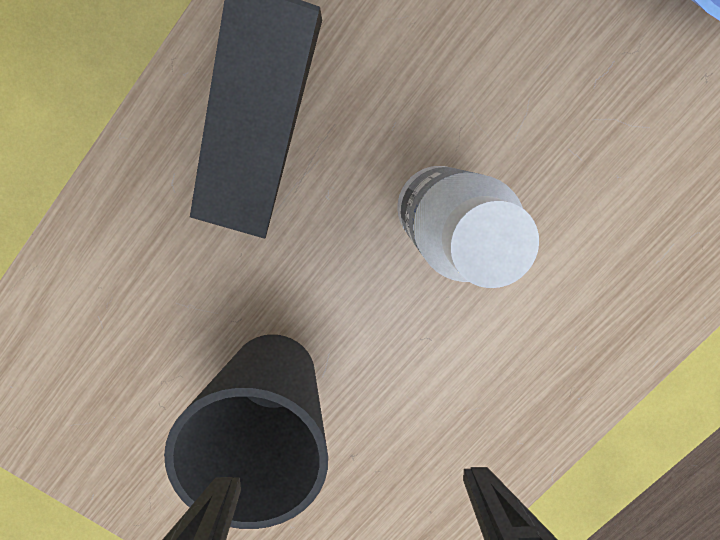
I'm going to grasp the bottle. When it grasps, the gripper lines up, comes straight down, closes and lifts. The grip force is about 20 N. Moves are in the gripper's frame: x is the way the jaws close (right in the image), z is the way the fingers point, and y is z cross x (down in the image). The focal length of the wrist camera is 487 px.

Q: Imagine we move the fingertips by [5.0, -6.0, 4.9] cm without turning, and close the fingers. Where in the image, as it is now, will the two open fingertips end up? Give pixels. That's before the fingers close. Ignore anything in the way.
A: [396, 240] and [574, 235]

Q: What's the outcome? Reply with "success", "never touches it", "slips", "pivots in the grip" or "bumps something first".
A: success

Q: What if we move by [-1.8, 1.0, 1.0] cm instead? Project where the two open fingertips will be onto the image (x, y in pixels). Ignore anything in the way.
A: [191, 491] and [397, 483]

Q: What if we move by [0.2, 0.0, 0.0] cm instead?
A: [246, 482] and [468, 473]

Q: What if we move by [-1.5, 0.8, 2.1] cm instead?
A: [209, 463] and [402, 455]

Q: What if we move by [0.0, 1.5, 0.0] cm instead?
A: [244, 525] and [461, 516]

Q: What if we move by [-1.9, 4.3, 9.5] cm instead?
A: [247, 430] and [376, 425]

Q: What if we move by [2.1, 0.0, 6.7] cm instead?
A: [323, 373] and [474, 368]

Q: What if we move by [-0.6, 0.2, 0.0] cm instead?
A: [219, 491] and [441, 482]
